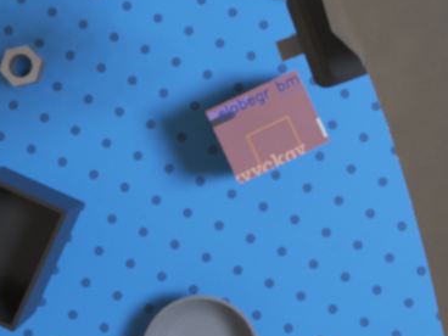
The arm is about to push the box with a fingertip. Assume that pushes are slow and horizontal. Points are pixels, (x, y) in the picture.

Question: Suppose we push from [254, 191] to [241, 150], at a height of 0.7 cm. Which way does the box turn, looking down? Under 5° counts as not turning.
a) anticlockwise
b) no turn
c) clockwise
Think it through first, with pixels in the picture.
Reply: In the picture, it goes mostly up.
The center of mass is at [267, 125].
The push's line passes left of the center of mass.
Pushing up, left of the center of mass, turns it clockwise.
Answer: c
